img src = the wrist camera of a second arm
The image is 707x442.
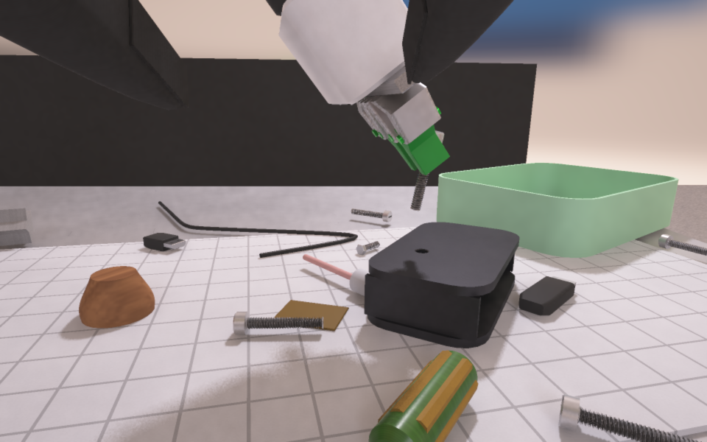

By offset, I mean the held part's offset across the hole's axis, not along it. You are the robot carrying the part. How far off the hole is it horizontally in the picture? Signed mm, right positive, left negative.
-5 mm
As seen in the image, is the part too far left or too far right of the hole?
Too far left
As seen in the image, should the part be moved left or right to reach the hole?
Right
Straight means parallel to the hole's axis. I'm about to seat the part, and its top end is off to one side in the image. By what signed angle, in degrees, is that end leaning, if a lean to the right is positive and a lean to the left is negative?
10.4°
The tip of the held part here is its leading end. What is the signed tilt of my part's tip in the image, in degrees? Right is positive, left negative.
-10.4°
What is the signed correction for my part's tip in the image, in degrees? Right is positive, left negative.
10.4°
